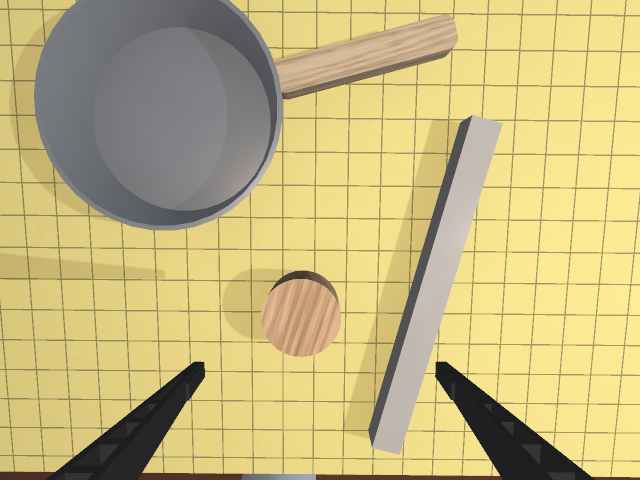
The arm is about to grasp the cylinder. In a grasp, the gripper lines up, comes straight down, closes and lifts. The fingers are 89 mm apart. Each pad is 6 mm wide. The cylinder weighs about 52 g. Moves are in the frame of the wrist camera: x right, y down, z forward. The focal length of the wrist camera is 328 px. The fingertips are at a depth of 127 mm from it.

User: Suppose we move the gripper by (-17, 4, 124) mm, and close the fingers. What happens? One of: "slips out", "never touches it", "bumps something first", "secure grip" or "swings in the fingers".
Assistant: secure grip

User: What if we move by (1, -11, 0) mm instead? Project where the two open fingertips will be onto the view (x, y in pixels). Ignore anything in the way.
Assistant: (208, 341) and (438, 341)

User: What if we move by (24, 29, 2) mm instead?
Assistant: (267, 439) and (493, 439)

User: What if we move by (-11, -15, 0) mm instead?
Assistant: (177, 331) and (407, 331)

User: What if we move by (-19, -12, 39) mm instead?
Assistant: (193, 314) and (370, 314)

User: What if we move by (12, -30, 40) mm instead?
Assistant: (257, 278) and (431, 278)

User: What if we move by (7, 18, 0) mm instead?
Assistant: (222, 415) and (453, 415)

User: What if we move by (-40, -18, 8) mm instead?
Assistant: (115, 317) and (331, 317)

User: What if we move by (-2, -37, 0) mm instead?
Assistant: (199, 272) and (429, 272)
